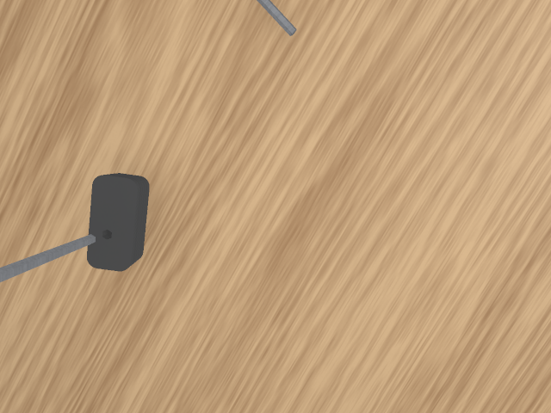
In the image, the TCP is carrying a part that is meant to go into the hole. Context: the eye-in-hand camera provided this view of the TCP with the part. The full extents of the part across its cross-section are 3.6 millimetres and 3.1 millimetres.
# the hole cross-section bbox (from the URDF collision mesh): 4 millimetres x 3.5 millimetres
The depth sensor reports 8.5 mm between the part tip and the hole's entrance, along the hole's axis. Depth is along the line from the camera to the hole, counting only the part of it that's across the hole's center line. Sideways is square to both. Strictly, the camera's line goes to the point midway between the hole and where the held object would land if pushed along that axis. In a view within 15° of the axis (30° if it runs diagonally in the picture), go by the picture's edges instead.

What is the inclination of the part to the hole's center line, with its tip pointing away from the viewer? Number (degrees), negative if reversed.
0

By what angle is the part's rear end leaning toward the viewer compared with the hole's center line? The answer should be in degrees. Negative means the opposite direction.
0

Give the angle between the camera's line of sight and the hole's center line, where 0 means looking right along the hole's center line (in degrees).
26°

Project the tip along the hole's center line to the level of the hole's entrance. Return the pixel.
(101, 234)

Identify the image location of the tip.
(91, 239)

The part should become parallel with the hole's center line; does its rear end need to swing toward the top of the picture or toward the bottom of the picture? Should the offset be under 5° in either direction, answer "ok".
ok

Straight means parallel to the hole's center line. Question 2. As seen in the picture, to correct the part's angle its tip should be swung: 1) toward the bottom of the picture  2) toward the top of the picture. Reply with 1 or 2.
2

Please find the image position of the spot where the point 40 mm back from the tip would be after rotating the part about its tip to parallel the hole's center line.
(16, 274)

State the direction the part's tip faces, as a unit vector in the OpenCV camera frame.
[0.00, -0.11, 0.99]

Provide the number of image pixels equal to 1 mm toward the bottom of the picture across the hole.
2.7

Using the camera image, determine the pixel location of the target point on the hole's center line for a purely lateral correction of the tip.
(96, 239)

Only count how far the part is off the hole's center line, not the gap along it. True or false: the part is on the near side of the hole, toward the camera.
False

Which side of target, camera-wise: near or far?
Far.

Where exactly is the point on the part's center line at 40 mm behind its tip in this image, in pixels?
(13, 269)

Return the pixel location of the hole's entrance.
(107, 234)
